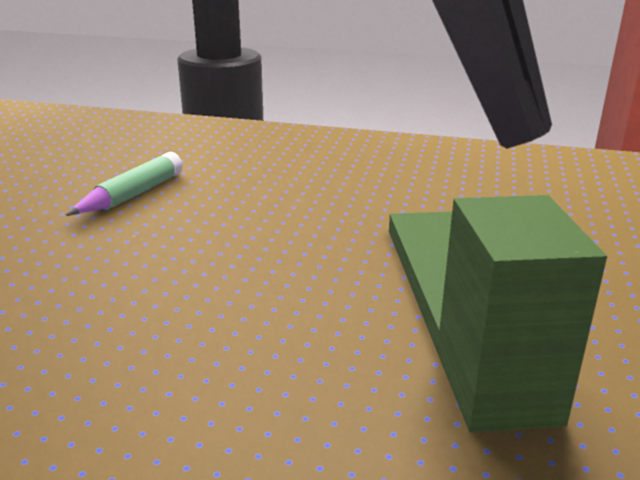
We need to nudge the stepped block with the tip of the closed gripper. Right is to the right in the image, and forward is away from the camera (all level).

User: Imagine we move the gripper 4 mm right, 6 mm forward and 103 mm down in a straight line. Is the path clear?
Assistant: No.
